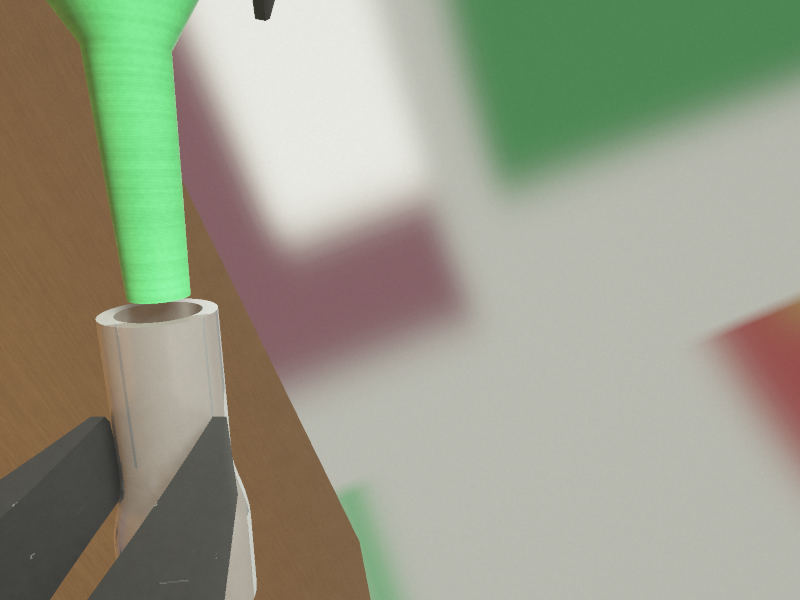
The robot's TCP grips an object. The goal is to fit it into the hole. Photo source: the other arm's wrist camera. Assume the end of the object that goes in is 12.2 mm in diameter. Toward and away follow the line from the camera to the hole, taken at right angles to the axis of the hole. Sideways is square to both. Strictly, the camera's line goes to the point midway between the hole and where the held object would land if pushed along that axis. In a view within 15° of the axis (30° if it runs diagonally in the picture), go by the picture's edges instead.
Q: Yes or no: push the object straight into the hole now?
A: Yes. It's lined up and straight, so guide it straight in.
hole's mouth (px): [159, 311]
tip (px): [159, 296]
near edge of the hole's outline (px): [160, 322]
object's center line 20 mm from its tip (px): [143, 173]
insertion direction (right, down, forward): [0.00, 0.97, 0.25]
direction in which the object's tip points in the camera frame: [0.01, 0.97, 0.25]
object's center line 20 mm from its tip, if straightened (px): [144, 173]
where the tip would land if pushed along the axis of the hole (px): [161, 311]
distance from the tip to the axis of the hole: 0.3 mm
